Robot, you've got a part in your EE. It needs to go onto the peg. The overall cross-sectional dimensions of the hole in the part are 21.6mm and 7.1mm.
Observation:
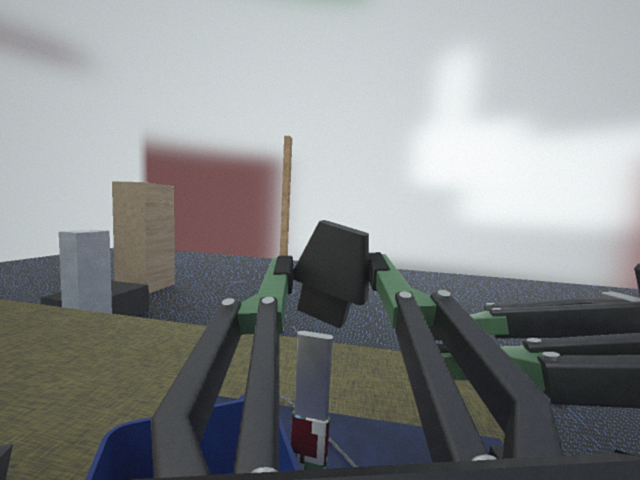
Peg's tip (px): [315, 334]
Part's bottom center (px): [321, 315]
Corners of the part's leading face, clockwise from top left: [296, 310], [305, 302], [346, 320], [339, 329]
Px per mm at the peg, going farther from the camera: 0.8
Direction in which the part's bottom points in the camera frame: [-0.22, 0.94, 0.26]
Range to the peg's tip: 16.6 cm
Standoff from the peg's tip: 11.0 mm
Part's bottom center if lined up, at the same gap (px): [316, 315]
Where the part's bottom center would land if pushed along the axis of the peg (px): [320, 334]

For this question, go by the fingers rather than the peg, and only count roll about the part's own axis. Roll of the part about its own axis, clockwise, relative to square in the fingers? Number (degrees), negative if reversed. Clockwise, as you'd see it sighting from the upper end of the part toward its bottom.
26

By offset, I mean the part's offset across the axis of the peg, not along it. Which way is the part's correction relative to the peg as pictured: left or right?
Left

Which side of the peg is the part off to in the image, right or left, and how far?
Right, 3.0 mm

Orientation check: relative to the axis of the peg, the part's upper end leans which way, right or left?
Right

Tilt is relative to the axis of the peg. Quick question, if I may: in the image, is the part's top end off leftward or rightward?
It is off 10° rightward.

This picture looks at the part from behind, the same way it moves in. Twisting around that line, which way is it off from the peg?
Clockwise.

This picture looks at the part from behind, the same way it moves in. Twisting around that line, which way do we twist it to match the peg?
Counterclockwise.

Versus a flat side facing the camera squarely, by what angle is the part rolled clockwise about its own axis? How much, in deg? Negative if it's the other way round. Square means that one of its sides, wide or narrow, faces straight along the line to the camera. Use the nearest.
17

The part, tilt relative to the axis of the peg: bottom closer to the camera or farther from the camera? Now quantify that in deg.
9° farther

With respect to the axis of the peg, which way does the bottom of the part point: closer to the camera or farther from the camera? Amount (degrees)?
9° farther
